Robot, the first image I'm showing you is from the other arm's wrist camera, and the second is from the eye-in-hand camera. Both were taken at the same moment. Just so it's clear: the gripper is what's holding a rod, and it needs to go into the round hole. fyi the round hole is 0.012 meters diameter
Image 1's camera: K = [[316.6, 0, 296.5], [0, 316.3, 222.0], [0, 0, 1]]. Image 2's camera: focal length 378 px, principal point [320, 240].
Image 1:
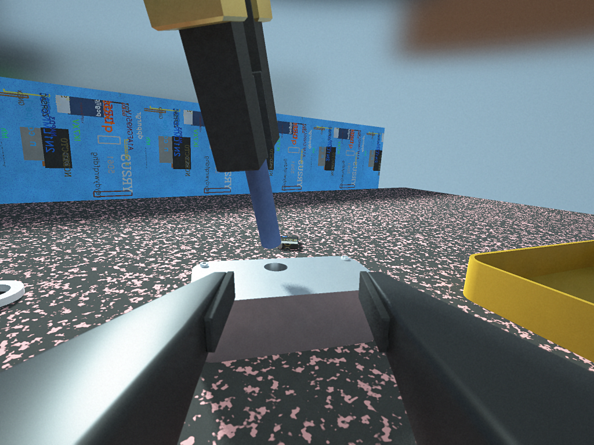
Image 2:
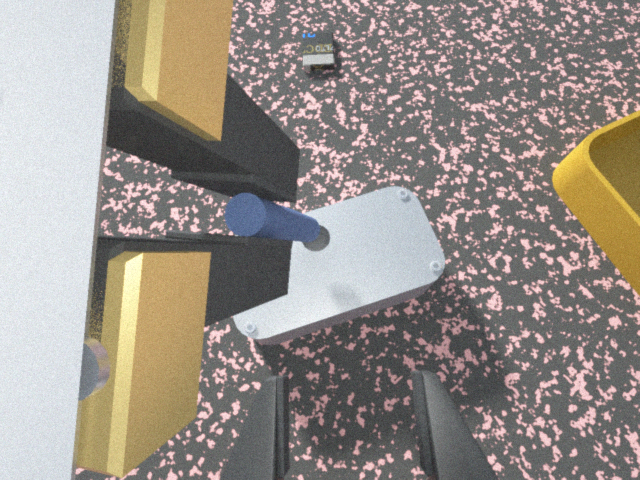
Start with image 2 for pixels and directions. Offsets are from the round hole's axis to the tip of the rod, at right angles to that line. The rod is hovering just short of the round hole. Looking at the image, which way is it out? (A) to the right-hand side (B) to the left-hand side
B
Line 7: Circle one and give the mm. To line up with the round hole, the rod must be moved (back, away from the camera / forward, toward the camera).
Back, away from the camera, 1.1 mm
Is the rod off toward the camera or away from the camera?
toward the camera
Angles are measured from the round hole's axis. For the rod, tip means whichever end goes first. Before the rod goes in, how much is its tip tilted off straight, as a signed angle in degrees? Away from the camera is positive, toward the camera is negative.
+17°
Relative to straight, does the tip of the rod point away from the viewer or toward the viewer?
away
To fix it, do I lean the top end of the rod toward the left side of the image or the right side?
Right side
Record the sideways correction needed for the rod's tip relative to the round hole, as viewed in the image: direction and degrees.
Left, 12°
